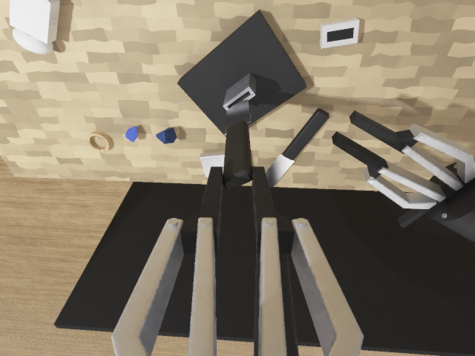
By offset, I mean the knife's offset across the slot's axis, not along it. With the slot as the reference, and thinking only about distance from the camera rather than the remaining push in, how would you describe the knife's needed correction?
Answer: Closer to the camera

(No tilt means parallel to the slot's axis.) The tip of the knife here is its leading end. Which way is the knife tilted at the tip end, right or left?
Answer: Left

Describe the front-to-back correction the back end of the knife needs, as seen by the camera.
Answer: Leaning away from the camera

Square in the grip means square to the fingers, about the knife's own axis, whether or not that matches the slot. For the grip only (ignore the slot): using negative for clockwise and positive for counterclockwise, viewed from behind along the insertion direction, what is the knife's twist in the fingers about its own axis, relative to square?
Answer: 29°

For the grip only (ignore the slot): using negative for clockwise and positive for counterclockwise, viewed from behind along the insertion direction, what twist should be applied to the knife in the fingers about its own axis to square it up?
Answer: -29°

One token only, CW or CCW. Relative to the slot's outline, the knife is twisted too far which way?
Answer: CW

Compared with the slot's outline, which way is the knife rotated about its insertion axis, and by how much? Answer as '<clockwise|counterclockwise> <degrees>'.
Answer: clockwise 9
